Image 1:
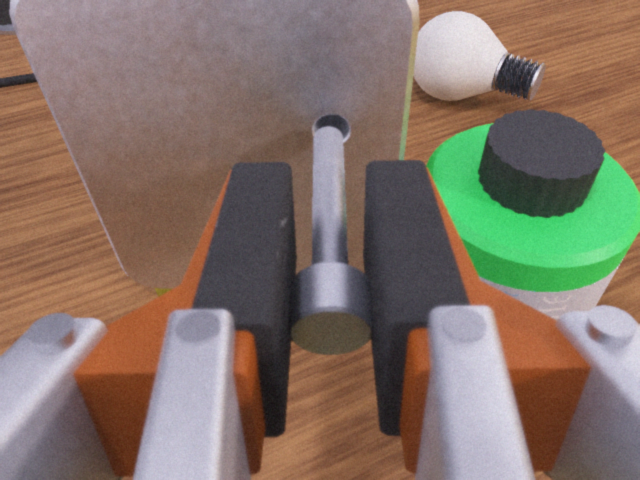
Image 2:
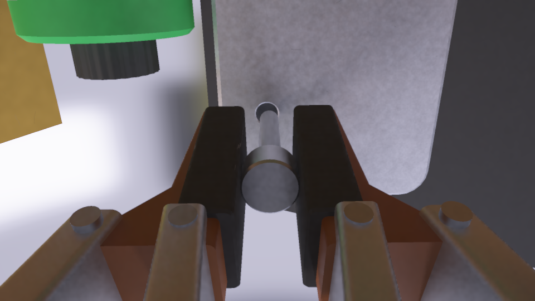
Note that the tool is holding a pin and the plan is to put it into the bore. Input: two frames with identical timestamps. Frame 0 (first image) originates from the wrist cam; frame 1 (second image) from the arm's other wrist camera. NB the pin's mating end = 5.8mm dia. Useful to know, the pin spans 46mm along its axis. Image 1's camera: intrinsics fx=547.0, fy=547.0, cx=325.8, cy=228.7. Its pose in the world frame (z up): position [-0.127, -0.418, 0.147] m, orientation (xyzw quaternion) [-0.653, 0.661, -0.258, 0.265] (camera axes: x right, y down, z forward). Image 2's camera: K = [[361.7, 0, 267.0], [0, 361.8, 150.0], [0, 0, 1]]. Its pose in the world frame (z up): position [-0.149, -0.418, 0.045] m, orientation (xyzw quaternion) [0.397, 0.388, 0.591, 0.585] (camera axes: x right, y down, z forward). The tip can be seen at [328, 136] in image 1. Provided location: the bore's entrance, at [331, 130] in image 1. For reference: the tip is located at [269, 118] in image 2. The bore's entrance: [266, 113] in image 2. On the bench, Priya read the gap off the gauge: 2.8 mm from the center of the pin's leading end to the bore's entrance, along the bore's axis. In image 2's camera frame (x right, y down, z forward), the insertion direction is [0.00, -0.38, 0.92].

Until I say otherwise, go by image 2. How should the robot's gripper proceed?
Shift the pin 0.7 mm left and 0.7 mm closer to the camera. Then guide it straight in.
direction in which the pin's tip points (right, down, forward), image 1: [-0.01, -0.73, 0.69]
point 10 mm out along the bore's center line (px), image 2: [266, 123]
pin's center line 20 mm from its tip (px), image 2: [269, 141]
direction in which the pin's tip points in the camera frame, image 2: [0.00, -0.38, 0.92]
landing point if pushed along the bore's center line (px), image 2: [269, 116]
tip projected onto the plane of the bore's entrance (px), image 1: [328, 127]
